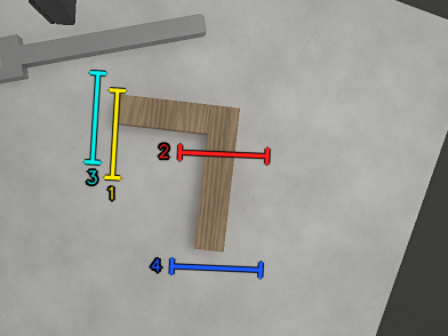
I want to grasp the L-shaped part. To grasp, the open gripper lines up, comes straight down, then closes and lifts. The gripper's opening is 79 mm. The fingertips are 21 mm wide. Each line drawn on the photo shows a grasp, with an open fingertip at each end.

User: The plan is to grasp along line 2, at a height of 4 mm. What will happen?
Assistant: It's held firmly, and lifts cleanly.
